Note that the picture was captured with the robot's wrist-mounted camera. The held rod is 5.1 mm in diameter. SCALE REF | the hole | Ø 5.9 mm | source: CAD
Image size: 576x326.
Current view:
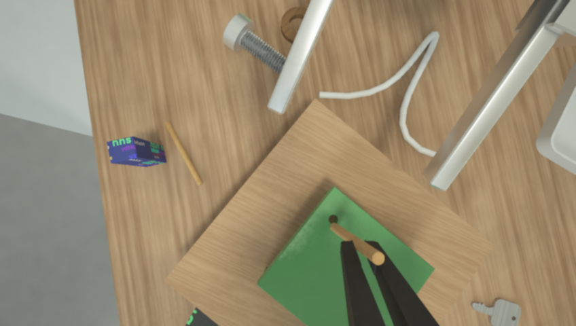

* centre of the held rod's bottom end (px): [333, 226]
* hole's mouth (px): [333, 219]
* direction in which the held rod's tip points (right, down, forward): [-0.10, 0.04, 0.99]
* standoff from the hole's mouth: 1.7 mm
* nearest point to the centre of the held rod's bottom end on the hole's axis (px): [333, 219]
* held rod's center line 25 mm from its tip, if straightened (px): [345, 234]
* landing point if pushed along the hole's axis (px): [333, 226]
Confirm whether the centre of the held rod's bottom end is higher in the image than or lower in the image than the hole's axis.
lower
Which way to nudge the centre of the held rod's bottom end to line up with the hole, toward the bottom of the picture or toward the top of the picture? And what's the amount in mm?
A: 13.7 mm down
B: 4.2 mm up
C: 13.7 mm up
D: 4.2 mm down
B
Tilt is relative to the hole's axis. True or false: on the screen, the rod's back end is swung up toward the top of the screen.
False
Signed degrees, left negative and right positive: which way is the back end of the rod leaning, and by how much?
+2°
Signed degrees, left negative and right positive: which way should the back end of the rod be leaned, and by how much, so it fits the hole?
-2°
